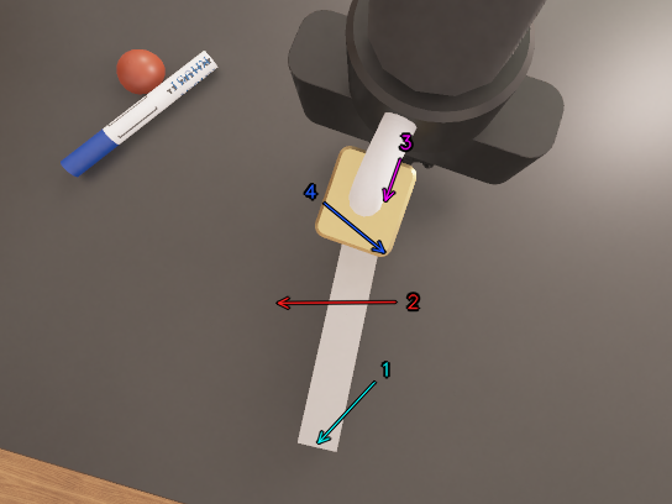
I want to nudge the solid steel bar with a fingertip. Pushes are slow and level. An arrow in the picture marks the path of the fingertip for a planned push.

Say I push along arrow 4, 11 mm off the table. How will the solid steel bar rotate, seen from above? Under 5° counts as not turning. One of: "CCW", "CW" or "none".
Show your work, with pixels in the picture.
The push goes from (324, 203) to (383, 251).
In the picture, it goes mostly right.
The center of mass is at (348, 305).
The push's line passes above the center of mass.
Pushing right, above the center of mass, turns it clockwise.
Answer: CW
